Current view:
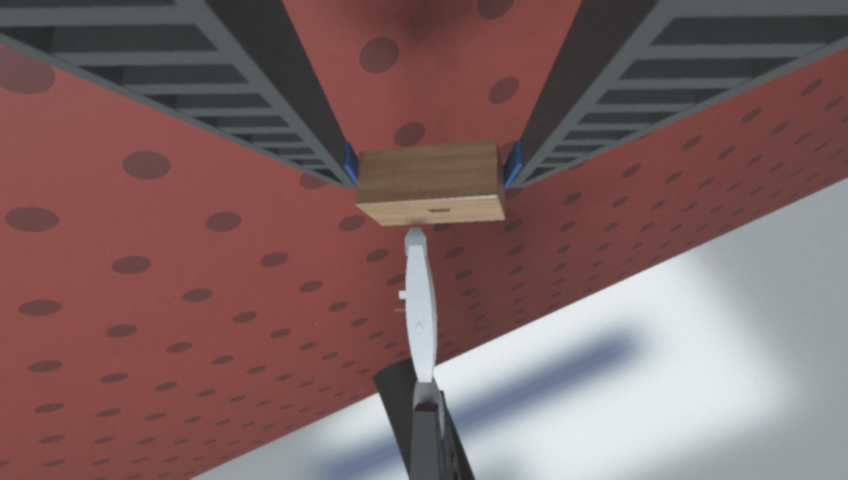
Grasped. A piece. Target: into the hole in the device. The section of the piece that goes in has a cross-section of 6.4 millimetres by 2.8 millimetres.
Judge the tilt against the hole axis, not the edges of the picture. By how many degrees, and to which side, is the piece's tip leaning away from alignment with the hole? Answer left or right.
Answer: 5 degrees, left

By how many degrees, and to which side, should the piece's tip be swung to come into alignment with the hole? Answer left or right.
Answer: 5 degrees, right

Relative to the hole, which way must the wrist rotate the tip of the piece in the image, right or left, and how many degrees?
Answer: Right, 5 degrees

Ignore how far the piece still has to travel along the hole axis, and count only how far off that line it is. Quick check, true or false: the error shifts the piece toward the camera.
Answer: False

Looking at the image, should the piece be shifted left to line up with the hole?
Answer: No

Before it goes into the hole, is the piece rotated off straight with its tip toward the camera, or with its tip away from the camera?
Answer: It's rotated with its tip toward the camera.

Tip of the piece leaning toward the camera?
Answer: Yes
